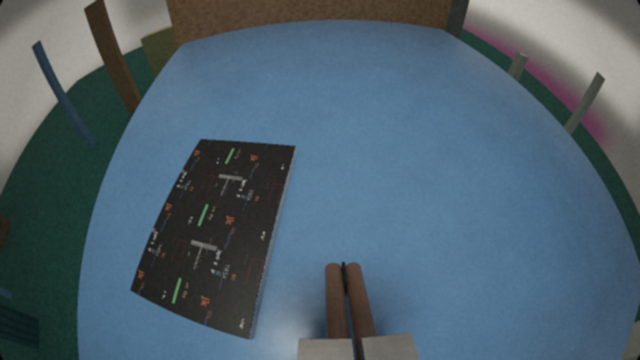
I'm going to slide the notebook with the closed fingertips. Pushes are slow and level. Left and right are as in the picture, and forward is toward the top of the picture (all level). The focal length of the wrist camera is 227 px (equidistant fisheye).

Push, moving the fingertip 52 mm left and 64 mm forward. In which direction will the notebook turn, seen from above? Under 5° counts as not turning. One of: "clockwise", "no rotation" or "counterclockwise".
counterclockwise
